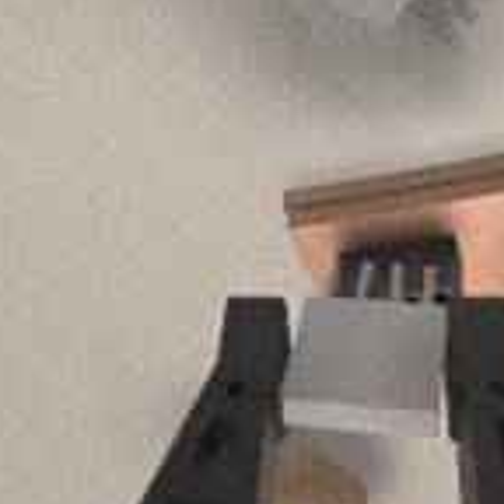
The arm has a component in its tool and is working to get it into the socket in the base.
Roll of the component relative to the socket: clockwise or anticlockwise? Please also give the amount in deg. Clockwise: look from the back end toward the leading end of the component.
clockwise, 16 degrees

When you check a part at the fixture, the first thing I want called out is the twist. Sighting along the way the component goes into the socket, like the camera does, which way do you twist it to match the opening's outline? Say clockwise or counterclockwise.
counterclockwise

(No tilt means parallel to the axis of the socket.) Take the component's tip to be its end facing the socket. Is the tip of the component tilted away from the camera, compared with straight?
Yes

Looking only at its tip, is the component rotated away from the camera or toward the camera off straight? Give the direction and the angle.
Away from the camera, 6°

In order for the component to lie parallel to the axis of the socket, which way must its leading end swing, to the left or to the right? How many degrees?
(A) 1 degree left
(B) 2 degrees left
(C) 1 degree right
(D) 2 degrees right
B

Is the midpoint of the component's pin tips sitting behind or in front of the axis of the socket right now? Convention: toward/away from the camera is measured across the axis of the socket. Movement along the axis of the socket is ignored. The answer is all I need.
in front

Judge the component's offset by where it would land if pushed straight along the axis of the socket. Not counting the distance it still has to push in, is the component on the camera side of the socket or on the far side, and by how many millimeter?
On the camera side, 11.2 mm.
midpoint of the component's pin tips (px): (383,267)
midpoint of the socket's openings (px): (396,305)
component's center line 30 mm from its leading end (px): (361,405)
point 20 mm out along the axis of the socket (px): (389,399)
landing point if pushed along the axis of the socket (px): (384,260)
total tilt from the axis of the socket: 6 degrees
